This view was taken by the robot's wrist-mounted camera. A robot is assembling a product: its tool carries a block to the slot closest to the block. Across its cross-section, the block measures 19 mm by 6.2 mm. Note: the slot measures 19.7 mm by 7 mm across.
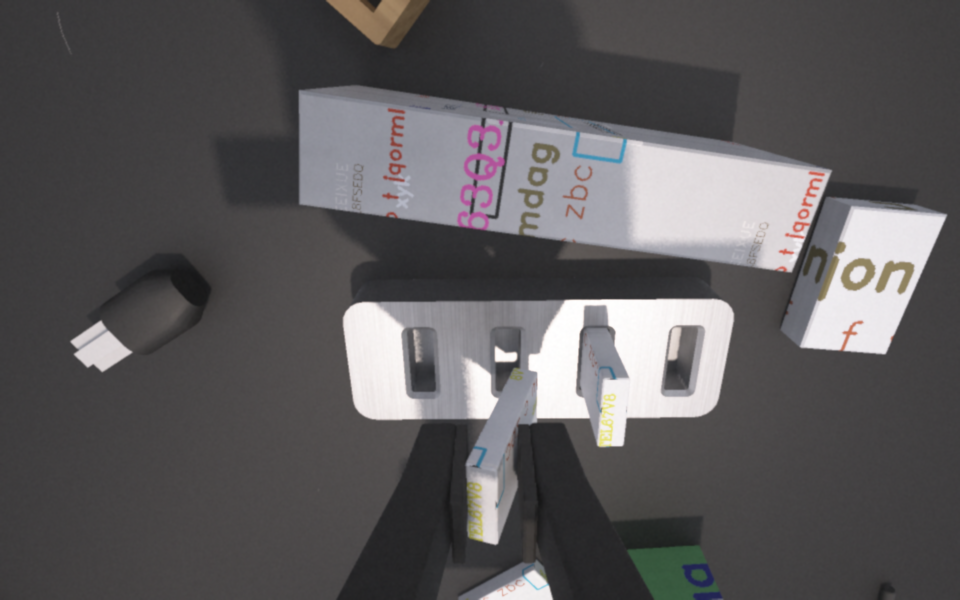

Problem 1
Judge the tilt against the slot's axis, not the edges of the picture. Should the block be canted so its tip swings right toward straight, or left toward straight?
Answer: Left

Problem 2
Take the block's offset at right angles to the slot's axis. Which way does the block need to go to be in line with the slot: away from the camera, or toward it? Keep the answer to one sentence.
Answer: It needs to go toward the camera.

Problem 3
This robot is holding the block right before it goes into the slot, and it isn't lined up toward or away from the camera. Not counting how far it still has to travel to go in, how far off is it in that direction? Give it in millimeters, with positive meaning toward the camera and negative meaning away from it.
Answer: -3 mm

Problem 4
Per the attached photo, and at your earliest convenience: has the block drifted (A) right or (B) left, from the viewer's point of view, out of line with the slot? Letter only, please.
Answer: A

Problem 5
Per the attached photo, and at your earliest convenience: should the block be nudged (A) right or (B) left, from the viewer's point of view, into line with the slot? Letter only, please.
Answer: B
